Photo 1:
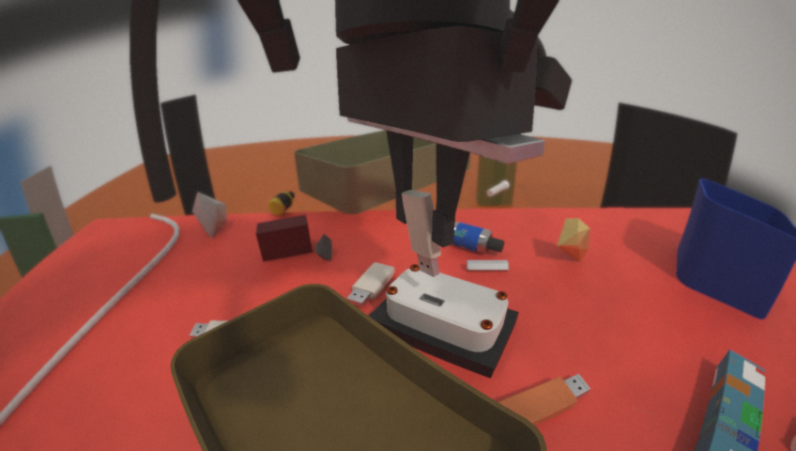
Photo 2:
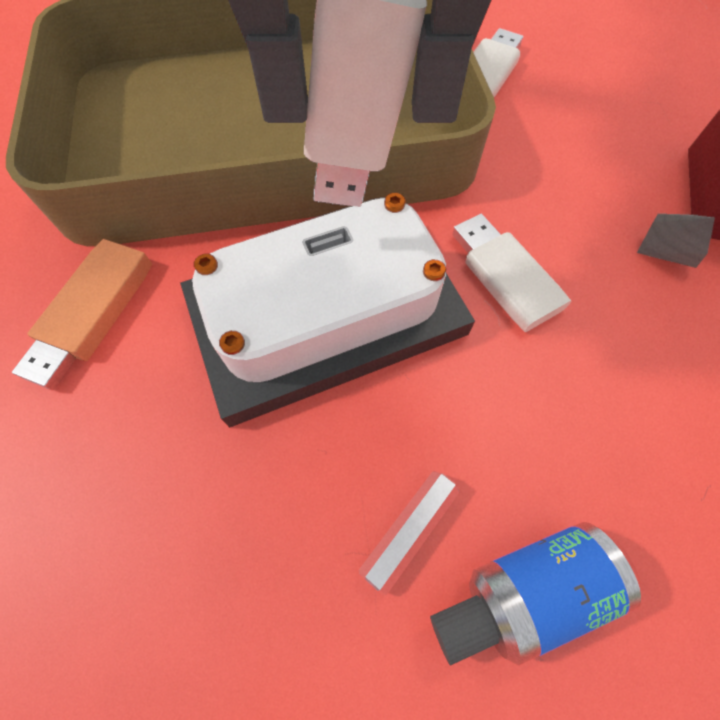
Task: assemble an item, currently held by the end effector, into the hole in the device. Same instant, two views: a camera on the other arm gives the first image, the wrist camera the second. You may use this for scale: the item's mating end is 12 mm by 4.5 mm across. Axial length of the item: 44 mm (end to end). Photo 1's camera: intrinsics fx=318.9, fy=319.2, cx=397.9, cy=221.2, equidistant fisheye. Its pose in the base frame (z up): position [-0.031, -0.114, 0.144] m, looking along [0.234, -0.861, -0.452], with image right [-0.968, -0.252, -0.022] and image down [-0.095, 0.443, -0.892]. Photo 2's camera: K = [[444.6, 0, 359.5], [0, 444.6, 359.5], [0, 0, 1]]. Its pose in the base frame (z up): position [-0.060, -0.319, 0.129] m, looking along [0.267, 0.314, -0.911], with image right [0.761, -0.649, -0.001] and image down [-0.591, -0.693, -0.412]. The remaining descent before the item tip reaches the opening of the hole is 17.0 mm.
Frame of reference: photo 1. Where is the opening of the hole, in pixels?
[432, 299]

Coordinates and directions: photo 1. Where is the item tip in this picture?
[429, 272]

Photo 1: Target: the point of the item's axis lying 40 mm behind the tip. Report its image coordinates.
[417, 201]

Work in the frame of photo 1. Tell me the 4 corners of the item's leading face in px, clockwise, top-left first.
[419, 270], [425, 267], [439, 274], [433, 277]

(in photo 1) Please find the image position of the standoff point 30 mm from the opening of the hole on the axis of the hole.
[434, 255]

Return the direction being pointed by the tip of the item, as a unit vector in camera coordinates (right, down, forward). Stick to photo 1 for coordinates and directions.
[0.19, 0.92, 0.35]

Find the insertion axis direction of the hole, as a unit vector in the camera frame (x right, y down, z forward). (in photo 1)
[0.02, 0.89, 0.45]

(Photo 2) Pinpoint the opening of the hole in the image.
[327, 240]

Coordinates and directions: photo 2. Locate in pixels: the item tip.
[337, 198]

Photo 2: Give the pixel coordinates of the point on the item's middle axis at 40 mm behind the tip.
[369, 18]

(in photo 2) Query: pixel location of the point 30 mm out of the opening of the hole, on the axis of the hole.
[319, 153]

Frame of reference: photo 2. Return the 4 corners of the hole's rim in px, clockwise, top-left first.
[304, 241], [344, 227], [351, 240], [310, 254]

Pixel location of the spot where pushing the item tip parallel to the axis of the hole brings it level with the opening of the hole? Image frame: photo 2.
[340, 242]

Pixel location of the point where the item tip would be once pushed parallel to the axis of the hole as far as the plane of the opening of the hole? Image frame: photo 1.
[428, 296]

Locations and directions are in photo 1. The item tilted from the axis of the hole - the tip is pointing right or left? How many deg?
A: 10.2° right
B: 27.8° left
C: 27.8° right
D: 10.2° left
A

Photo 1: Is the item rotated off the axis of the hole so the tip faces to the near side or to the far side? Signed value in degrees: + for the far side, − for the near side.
-5.1

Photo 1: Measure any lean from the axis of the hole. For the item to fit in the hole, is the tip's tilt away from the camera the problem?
No

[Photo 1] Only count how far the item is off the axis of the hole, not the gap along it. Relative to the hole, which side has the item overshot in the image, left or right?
Left

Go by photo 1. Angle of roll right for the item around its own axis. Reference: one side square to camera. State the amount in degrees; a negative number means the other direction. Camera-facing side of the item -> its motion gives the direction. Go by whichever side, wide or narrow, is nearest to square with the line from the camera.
34.5

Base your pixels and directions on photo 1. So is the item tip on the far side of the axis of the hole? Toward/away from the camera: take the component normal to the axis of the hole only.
yes

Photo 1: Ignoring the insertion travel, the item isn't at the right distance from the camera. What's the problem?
It's too far from the camera.

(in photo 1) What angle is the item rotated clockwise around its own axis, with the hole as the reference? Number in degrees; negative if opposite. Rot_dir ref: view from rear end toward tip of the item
22.7

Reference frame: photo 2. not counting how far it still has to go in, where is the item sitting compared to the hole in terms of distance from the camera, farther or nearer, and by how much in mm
nearer, 1 mm

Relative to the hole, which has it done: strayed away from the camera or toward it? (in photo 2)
toward
